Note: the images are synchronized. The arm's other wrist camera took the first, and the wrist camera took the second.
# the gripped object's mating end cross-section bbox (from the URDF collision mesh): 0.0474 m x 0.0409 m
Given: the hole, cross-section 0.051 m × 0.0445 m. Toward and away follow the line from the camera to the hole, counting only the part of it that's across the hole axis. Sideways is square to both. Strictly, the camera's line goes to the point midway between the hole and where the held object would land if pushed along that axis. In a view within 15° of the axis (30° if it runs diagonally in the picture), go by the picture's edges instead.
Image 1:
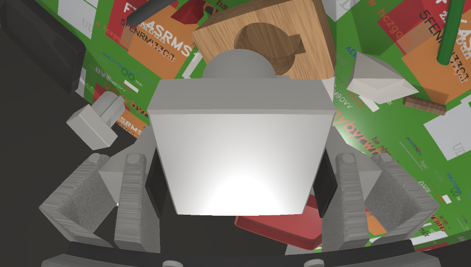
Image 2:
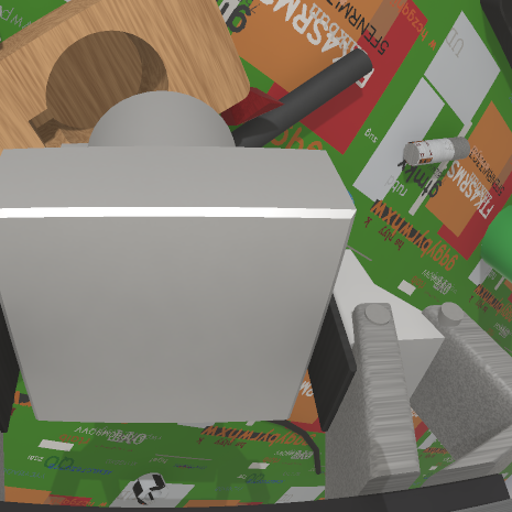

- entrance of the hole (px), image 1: (263, 51)
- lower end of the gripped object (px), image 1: (239, 82)
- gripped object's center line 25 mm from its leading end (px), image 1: (239, 109)
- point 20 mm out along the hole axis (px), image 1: (255, 66)
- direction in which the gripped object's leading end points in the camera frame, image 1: [0.00, -0.66, 0.75]
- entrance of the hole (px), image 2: (108, 93)
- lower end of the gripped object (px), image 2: (161, 158)
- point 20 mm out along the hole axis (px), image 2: (126, 107)
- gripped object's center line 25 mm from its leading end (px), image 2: (162, 210)
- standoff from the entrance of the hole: 47.8 mm
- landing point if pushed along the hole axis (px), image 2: (113, 110)
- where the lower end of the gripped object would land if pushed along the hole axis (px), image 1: (262, 42)
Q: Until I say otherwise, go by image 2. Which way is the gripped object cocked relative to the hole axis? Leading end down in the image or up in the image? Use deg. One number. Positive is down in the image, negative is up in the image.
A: -8
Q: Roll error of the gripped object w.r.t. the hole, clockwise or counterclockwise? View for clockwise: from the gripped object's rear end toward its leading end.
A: clockwise
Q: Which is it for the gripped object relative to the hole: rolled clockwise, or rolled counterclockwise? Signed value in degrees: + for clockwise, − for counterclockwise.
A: 25
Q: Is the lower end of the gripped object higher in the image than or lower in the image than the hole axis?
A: lower
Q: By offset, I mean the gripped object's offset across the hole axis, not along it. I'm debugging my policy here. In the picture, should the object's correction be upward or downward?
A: Upward
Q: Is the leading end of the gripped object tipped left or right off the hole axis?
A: right
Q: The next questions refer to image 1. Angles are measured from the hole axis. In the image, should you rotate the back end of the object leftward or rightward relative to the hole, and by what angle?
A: Leftward, 16°
